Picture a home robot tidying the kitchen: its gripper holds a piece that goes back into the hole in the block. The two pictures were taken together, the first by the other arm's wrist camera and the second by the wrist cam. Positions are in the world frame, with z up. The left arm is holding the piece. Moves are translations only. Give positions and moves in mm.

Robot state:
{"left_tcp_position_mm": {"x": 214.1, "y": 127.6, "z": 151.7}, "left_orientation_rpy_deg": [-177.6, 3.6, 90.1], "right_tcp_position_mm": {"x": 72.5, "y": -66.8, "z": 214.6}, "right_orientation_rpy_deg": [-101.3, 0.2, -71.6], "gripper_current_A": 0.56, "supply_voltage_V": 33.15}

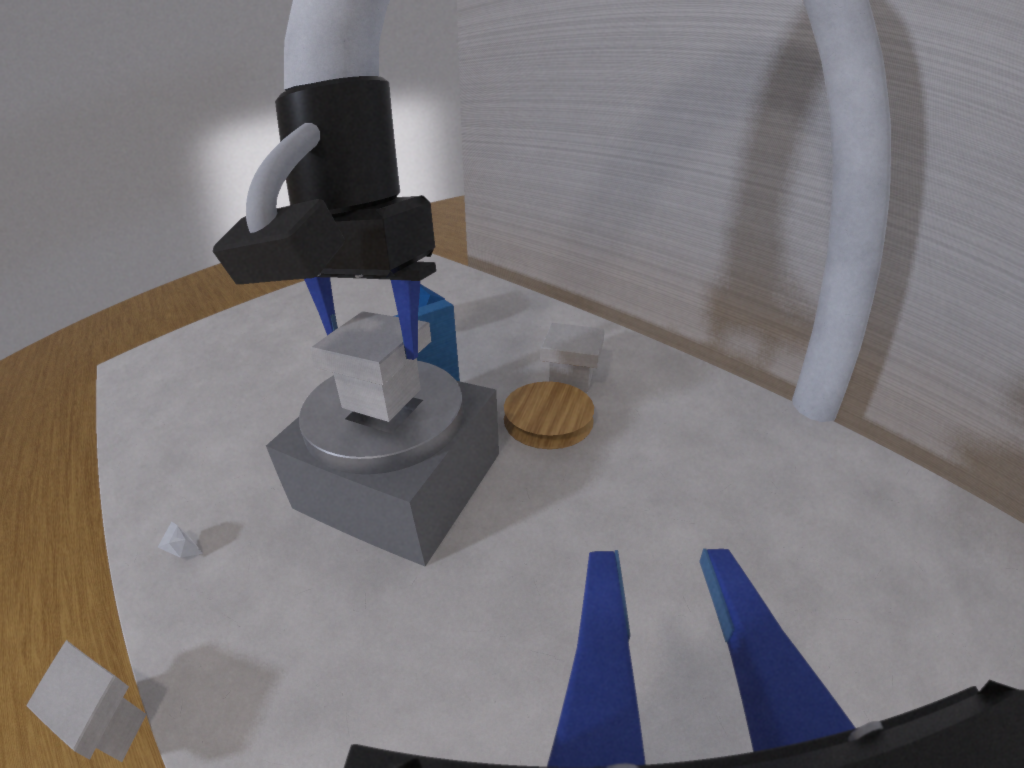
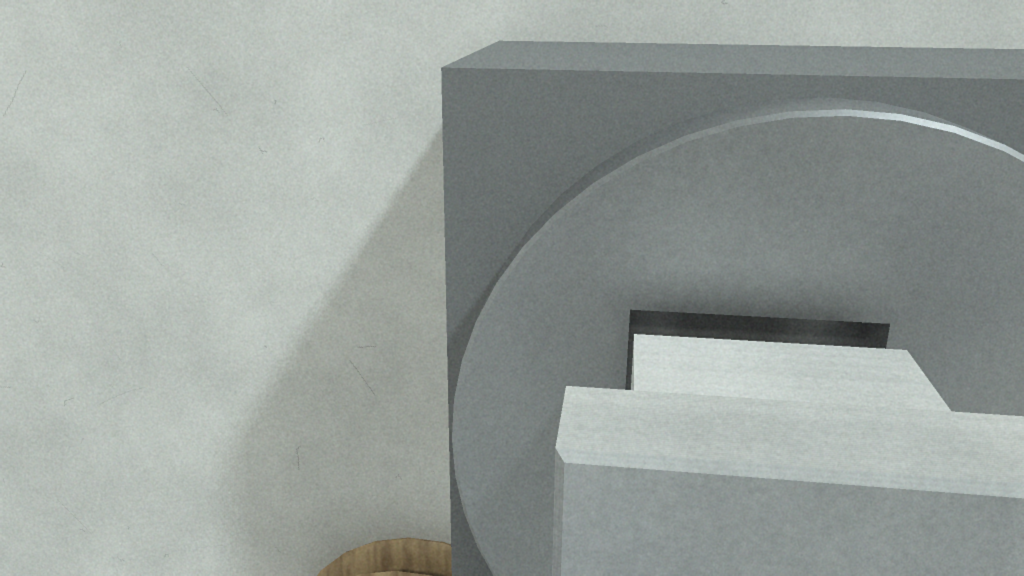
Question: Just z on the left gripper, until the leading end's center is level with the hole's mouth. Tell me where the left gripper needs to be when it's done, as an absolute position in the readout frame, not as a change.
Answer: {"x": 214.1, "y": 127.6, "z": 142.2}
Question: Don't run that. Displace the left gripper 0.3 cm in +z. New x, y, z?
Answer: {"x": 214.1, "y": 127.6, "z": 154.7}
